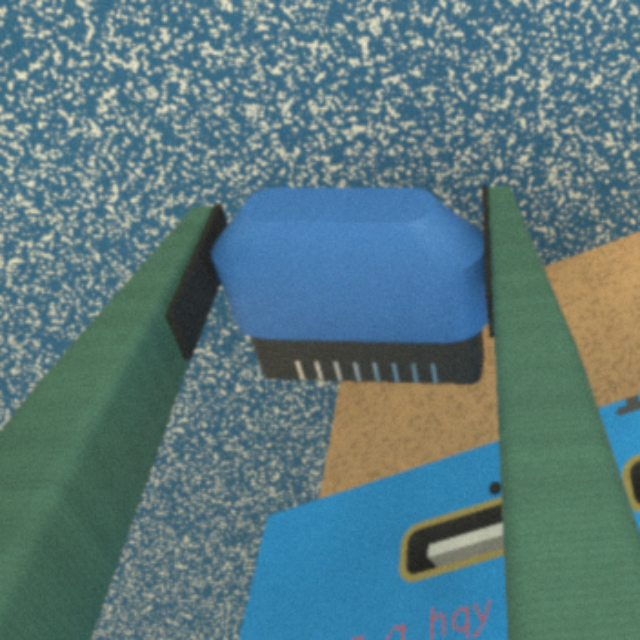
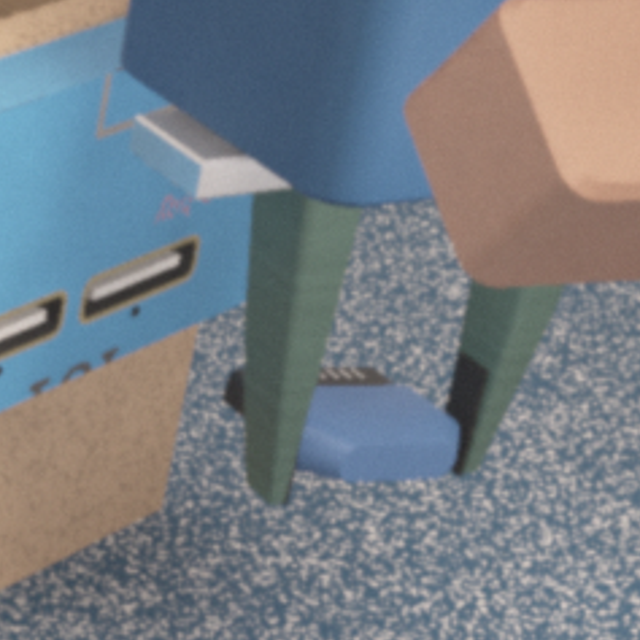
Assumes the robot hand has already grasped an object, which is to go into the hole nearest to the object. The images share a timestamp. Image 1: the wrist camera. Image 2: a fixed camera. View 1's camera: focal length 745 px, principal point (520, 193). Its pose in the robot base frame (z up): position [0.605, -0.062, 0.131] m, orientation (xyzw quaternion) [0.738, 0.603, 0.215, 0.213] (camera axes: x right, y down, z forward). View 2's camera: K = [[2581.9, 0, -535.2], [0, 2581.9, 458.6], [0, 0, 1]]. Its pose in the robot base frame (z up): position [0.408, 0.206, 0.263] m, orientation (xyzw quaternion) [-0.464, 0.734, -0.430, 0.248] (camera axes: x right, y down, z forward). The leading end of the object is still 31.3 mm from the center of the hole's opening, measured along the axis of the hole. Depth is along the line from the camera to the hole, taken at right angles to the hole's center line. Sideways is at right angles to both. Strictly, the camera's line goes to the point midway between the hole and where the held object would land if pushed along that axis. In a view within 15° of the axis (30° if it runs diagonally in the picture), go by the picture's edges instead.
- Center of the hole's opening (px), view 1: (497, 527)
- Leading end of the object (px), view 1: (374, 364)
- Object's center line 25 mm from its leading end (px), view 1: (341, 216)
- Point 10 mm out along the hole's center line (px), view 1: (467, 491)
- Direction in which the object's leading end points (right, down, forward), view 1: [0.04, 0.81, 0.58]
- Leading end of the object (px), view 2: (299, 384)
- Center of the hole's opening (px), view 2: (140, 278)
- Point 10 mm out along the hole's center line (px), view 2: (188, 300)
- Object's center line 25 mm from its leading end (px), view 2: (391, 457)
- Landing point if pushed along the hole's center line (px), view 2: (145, 313)
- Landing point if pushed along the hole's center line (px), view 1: (475, 486)

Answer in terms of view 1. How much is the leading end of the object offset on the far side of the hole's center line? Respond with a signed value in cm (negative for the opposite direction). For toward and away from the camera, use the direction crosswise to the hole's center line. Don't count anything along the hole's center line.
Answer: 0.83

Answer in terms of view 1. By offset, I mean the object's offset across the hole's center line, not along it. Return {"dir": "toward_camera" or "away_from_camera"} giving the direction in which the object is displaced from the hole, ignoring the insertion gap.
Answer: {"dir": "away_from_camera"}

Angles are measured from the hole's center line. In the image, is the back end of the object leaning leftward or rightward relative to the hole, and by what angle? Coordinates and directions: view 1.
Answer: Rightward, 17°

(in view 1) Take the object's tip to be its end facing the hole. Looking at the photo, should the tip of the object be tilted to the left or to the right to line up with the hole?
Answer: To the right.

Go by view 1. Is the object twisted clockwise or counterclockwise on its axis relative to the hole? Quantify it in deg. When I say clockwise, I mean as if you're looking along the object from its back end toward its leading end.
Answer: Clockwise, 7 degrees

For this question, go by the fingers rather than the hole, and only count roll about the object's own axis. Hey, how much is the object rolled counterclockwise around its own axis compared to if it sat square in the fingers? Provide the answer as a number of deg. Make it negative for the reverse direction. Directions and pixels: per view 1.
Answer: -7

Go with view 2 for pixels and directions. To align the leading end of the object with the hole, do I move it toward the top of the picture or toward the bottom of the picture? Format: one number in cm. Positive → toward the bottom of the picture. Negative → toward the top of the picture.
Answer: -0.50

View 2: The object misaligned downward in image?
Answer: Yes

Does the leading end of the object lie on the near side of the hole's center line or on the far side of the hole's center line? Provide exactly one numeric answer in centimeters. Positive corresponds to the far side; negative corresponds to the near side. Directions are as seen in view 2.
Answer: 0.68

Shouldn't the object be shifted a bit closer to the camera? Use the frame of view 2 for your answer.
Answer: Yes
